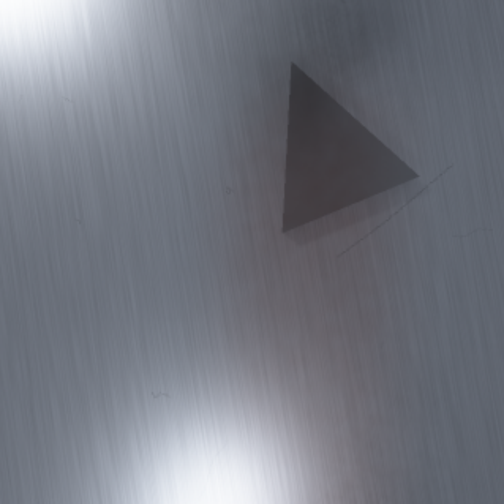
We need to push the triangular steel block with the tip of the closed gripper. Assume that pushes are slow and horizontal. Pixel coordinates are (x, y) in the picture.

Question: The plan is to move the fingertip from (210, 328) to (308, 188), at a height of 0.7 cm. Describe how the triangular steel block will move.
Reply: It slides along with almost no turn.
